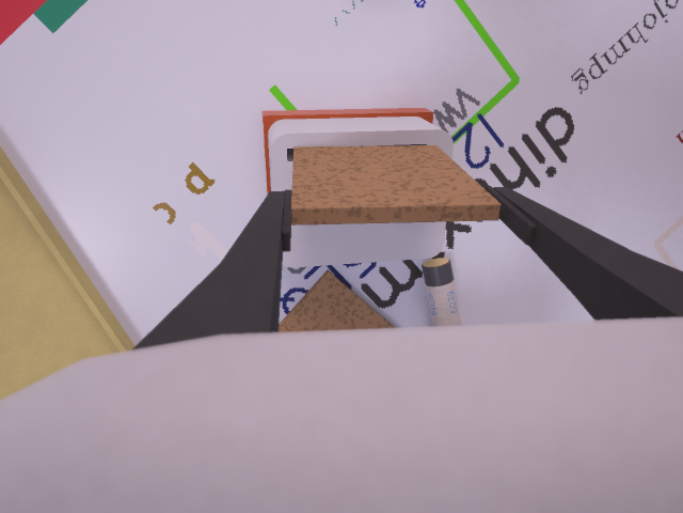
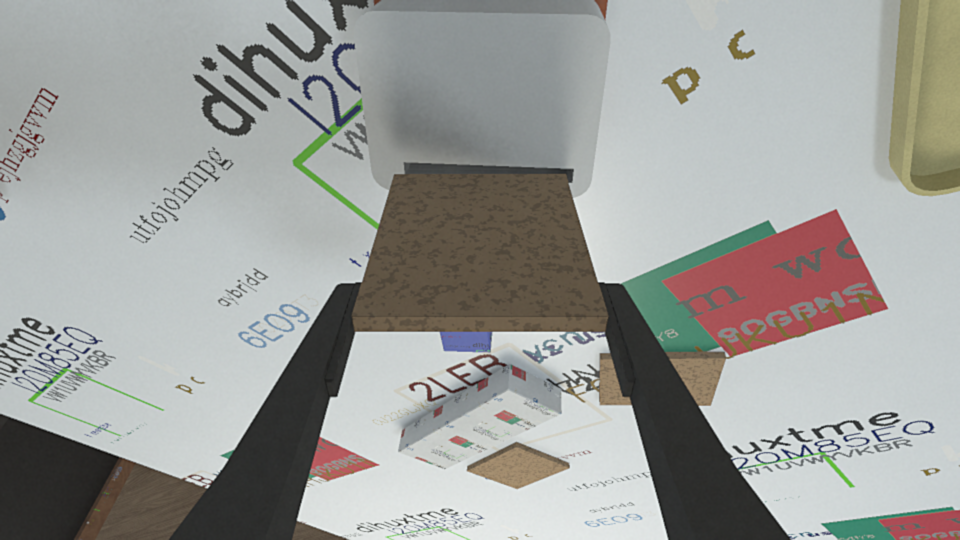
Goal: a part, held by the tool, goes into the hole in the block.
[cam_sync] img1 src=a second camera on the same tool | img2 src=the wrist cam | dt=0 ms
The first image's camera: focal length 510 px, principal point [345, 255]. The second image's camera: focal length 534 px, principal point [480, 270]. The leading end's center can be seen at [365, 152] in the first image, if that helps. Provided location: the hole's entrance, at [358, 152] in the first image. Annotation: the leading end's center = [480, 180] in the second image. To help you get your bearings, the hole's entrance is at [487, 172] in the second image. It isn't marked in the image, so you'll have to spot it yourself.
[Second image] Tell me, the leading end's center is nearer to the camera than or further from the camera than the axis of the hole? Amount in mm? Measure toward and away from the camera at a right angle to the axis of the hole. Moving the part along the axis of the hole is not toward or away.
further, 1 mm
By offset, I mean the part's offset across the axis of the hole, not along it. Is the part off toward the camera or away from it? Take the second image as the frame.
away
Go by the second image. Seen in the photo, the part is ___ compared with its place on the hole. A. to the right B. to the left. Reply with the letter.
B
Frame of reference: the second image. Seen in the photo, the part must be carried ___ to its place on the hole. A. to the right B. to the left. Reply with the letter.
A
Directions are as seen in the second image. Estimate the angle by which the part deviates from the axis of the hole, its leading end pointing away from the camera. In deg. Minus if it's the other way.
1
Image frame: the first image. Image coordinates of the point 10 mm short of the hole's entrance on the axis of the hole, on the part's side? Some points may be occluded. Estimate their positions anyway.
[363, 158]
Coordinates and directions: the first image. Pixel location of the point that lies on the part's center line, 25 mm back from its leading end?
[374, 169]
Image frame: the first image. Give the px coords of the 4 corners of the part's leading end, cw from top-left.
[293, 146], [436, 145], [435, 157], [294, 158]
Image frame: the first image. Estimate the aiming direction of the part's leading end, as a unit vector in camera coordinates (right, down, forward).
[-0.08, -0.42, 0.90]
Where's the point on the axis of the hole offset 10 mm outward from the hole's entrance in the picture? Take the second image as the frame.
[485, 186]
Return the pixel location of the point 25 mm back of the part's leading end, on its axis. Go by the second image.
[480, 220]
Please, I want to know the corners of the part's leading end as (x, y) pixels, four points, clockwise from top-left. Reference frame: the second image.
[394, 173], [565, 173], [564, 187], [395, 187]
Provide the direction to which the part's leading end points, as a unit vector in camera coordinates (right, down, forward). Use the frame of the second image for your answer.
[0.00, -0.58, 0.81]
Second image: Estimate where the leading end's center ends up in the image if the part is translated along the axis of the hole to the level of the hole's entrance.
[481, 175]
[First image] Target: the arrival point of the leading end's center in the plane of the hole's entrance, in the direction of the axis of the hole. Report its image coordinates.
[363, 149]
